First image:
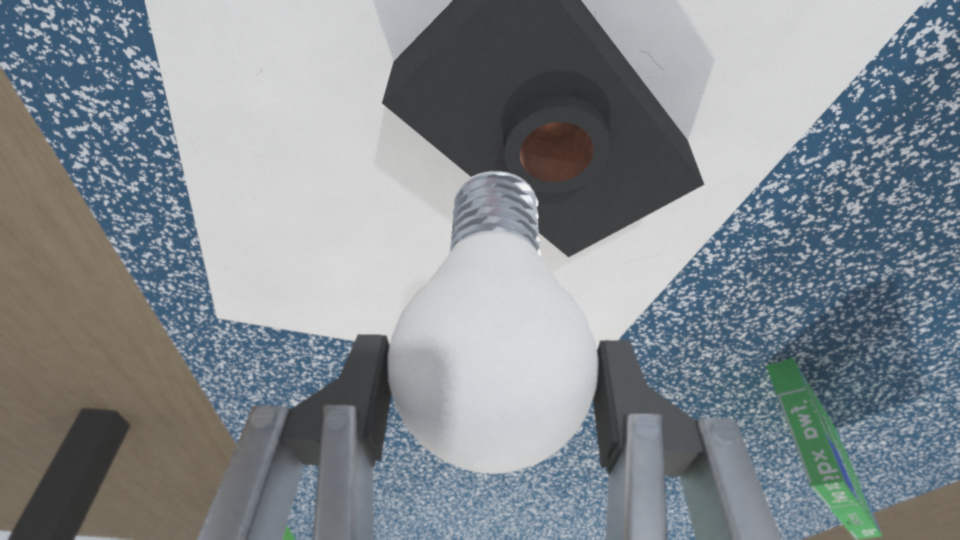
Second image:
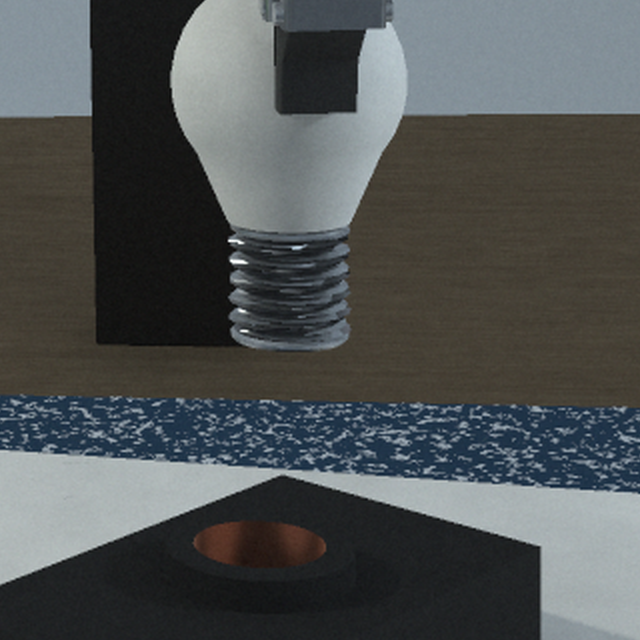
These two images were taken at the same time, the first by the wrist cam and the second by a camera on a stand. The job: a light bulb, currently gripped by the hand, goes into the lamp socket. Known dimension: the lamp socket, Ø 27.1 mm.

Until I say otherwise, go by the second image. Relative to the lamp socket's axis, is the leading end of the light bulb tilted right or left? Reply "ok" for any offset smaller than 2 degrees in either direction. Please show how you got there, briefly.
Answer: Leading end at x=289, y=337
30 mm back along its center line: x=288, y=201
If it were straight, that would be at x=288, y=201
The difference has a component of 0.0 px left
At about 4.78 px/mm, that's 0.0 / 4.78 = 0.0 mm
Its rear end leans asin(0.0 / 30) = 0° that way
Answer: ok
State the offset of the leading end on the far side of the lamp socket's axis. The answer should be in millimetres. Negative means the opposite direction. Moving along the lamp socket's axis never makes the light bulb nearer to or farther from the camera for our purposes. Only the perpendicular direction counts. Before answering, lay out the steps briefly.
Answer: The second image: leading end at x=289, y=337, lamp socket at x=259, y=543
The first image: leading end at x=495, y=201, lamp socket at x=556, y=153
Let g be the gap along the axis, d the offset away from the second image's camera, and s the offset to the right in the second image
s ≈ 6.6 mm
In the second image it looks 43.8 mm out along the axis: 0.94 g + 0.35 d = 43.8
In the first image it looks -19.9 mm across the axis (right is positive): -0.94 d + 0.34 s = -19.9
Solving: g = 37.8 mm, d = 23.6 mm
Answer: 23.6
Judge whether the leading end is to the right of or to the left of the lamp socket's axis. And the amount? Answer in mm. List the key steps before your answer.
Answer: Leading end at x=289, y=337, lamp socket at x=259, y=543
Gap along the axis ≈ 38.0 mm
Pushed straight in, it lands at x=290, y=506
Its miss has a component of 31.7 px right
Scale that way ≈ 4.8 px/mm
Offset = 31.7 / 4.8 = 6.6 mm
Answer: Right, 6.6 mm
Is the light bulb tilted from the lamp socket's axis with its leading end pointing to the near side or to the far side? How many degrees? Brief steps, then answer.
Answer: If it were straight, the light bulb would be seen about 75° from end-on
It's seen about 75° from end-on
Its rear end leans 75 - 75 = 0°
Answer: 0 degrees
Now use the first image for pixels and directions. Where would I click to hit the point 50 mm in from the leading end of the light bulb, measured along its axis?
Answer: x=492, y=340
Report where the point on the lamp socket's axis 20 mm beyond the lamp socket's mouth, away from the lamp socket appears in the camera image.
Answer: x=560, y=189
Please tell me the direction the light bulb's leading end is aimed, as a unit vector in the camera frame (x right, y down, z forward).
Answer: [0.03, -0.77, 0.64]
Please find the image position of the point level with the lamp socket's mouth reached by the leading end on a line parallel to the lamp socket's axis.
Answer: x=497, y=129
